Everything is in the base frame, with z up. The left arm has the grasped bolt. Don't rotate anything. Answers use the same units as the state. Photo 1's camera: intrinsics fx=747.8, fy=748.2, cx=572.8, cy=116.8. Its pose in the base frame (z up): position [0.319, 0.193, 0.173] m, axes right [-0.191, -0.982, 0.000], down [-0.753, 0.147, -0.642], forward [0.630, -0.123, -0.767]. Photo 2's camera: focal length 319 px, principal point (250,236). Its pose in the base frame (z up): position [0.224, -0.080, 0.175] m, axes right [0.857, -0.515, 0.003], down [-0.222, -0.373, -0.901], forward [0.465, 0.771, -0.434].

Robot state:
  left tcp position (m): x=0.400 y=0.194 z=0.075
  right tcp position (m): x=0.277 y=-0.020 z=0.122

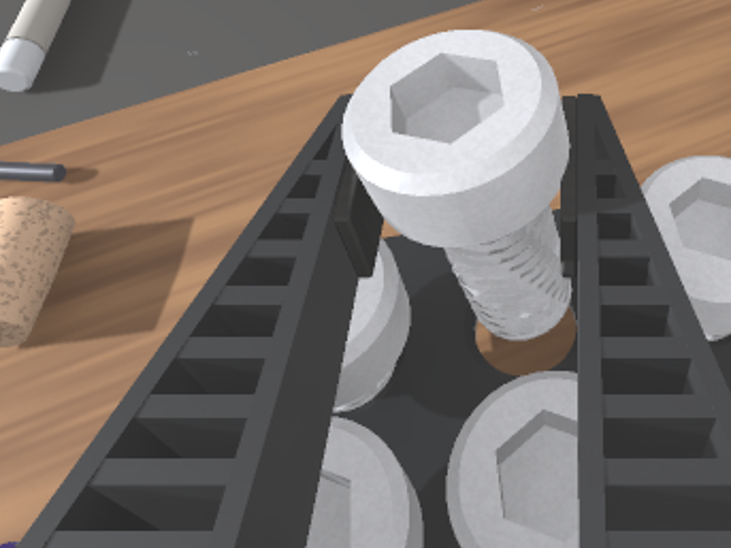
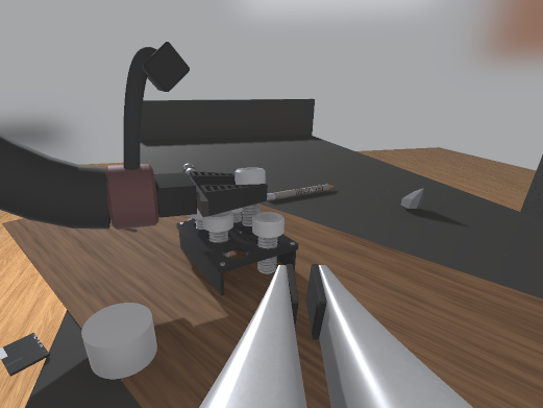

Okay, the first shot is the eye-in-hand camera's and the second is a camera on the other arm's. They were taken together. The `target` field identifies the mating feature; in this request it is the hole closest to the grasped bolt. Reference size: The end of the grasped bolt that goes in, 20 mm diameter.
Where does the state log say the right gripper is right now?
x=0.277 y=-0.020 z=0.122

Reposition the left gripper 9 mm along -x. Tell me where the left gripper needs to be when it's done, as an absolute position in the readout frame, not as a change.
x=0.391 y=0.194 z=0.075
